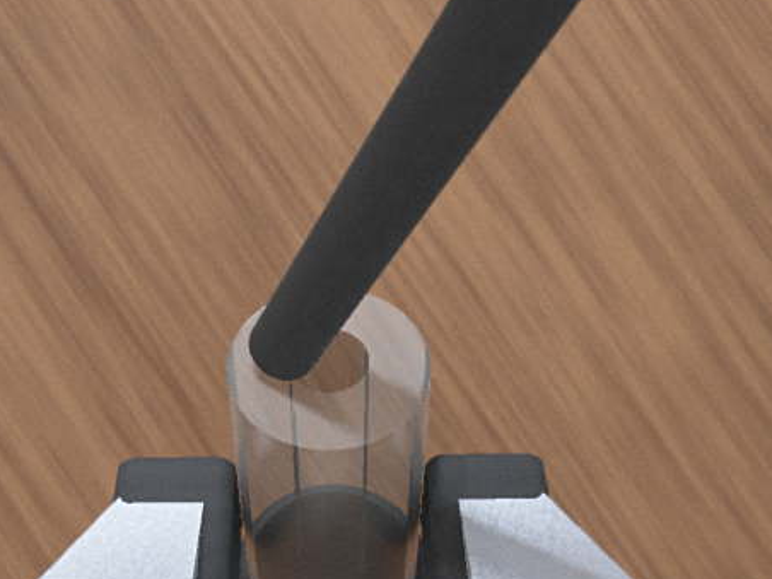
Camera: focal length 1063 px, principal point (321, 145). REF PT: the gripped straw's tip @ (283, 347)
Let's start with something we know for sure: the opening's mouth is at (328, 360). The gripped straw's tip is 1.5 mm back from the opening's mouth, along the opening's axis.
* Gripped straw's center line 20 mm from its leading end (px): (373, 209)
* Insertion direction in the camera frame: [0.02, 0.78, 0.63]
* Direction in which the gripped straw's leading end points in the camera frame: [-0.32, 0.59, 0.74]
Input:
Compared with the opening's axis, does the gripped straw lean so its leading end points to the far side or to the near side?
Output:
Far side
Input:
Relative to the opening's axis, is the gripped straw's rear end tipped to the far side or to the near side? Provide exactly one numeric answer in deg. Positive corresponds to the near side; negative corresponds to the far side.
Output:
13
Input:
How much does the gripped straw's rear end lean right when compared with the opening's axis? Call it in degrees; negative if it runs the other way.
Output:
19
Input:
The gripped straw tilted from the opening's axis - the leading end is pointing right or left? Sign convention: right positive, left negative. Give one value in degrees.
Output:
-19
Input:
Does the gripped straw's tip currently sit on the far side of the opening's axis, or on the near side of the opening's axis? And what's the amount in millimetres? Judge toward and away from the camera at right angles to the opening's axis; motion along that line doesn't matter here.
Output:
0.2 mm to the far side
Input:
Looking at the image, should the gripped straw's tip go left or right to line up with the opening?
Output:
Right
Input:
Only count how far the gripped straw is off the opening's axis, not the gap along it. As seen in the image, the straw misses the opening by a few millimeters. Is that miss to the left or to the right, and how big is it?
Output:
To the left, 3.6 mm
